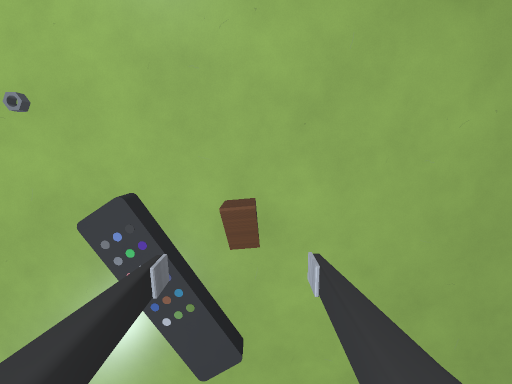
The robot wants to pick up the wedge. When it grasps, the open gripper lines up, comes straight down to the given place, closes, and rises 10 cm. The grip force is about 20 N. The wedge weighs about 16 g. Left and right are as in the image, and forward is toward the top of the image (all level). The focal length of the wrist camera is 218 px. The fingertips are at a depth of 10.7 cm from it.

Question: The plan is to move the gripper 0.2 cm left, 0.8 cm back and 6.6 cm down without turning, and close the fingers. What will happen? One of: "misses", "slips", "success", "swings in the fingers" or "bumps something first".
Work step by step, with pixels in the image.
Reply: Open fingertips: [199, 234] and [285, 233]
Their height above the table: 1.3 cm
Way in: clear.
The fingers overlap it by 0.6 cm from their tips.
Width at the pads: 2.5 cm
Once gripped, the pads press on it about 5° from head-on.
Weight: about 16 g
Center of mass: [241, 220], 0.7 cm horizontally from the middle of where it's gripped
The pads can hold that.
Answer: success
